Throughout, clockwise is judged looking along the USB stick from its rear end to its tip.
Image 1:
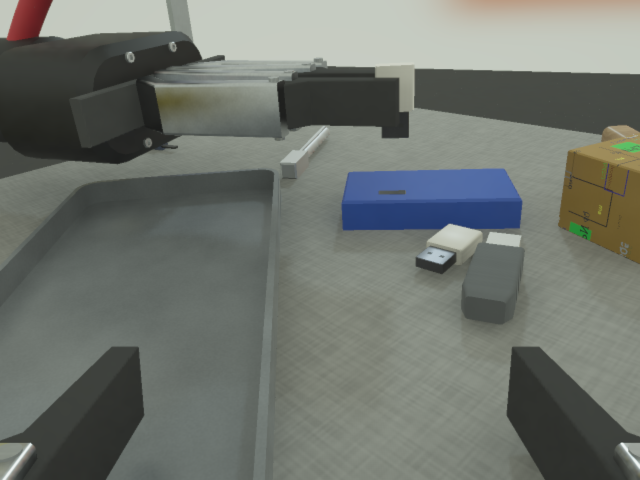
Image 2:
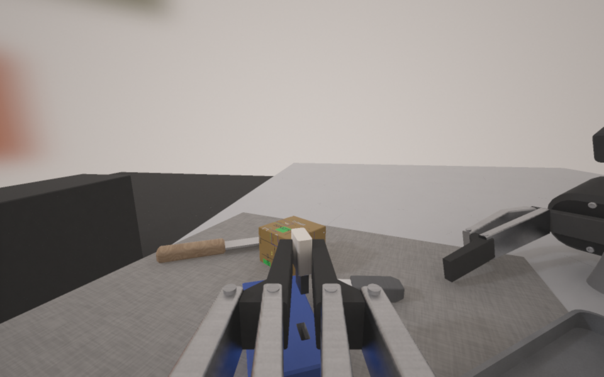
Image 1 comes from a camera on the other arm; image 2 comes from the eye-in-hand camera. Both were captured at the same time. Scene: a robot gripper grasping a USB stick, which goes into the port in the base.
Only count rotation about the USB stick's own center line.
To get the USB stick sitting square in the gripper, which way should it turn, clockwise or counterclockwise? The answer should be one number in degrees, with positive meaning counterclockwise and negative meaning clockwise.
-15
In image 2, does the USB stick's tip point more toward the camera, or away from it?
Away
